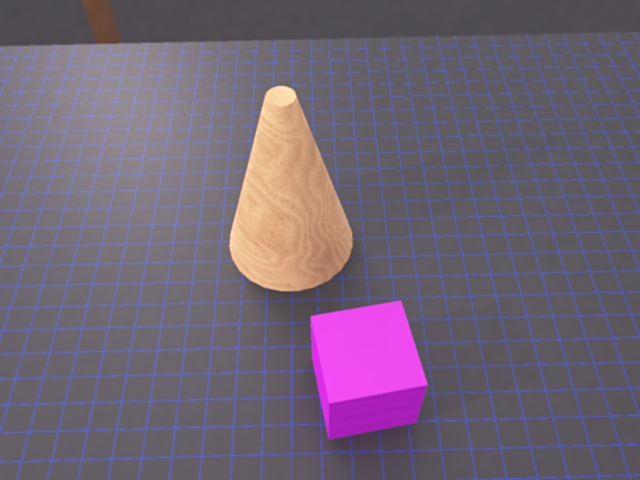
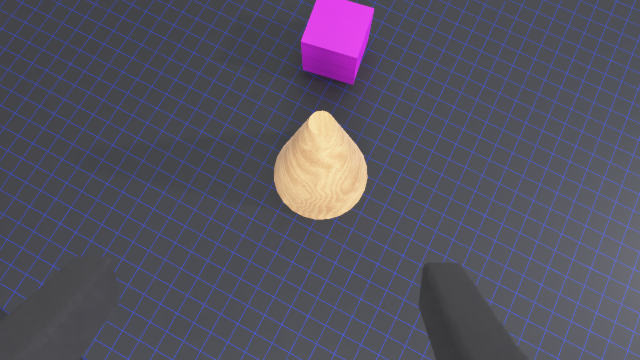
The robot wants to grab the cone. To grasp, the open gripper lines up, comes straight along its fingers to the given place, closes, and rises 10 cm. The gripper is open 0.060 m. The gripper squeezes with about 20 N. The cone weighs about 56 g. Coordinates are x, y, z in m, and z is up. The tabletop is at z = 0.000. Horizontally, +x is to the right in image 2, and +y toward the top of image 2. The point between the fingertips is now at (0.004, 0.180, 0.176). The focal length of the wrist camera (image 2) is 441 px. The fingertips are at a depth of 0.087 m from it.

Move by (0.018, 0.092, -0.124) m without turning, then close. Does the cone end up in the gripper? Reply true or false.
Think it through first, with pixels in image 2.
Open fingertips: (277, 102) and (393, 104)
Their height above the table: 0.052 m
Way in: clear.
The fingers overlap it by 0.045 m from their tips.
They meet a corner or a slope.
That's too steep for friction to hold.
Answer: false
